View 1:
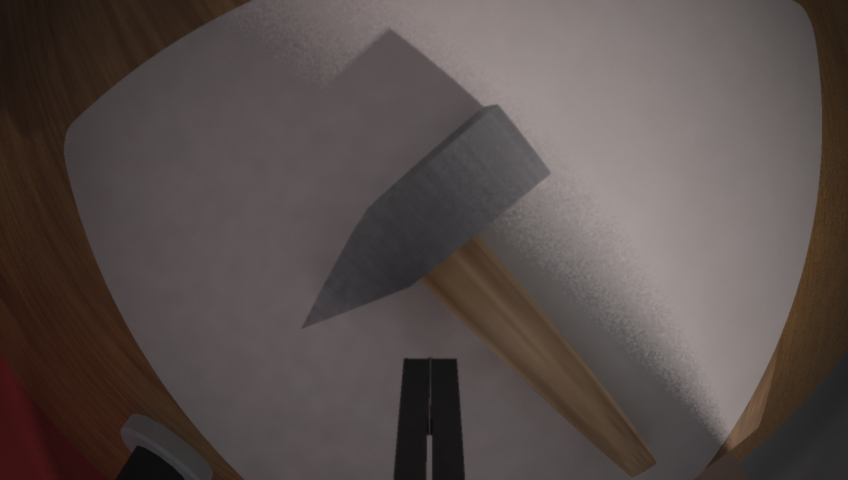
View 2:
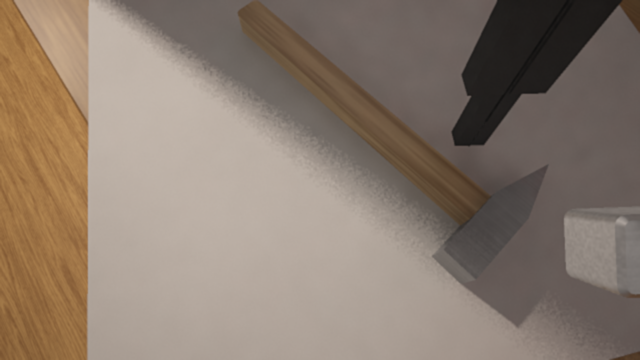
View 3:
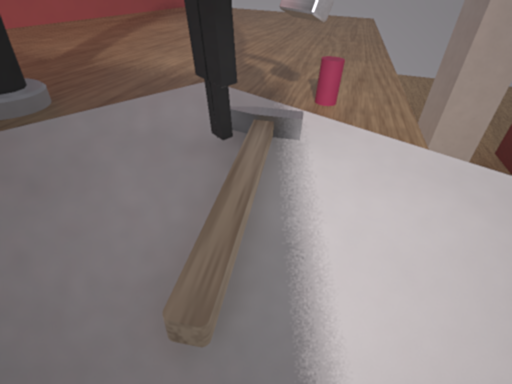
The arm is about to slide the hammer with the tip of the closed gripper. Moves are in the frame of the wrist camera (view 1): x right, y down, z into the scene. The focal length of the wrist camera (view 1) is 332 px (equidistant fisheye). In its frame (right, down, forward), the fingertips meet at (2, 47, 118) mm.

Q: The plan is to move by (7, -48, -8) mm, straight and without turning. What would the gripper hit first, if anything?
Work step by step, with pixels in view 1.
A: Path of the gripper's tip: (430, 367) to (451, 238)
Height above the table: 12 mm to 2 mm
After 18 mm, a finger hits the hammer at (465, 314).
Answer: The hammer
